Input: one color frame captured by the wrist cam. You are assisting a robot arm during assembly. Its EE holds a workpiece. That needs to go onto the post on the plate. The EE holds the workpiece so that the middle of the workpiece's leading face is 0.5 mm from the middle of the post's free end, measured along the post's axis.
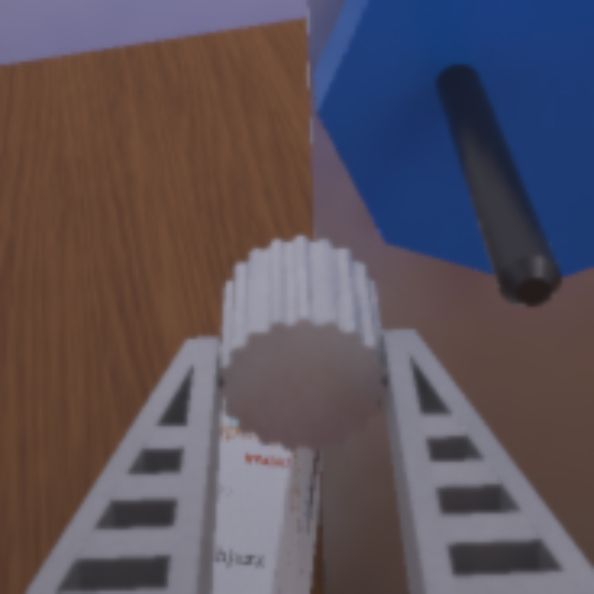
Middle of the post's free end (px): [533, 292]
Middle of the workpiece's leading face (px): [300, 299]
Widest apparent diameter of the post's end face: 37 px
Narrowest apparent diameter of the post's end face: 28 px
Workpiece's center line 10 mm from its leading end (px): [302, 361]
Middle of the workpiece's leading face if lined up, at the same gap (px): [534, 295]
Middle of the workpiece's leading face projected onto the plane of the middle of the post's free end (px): [299, 296]
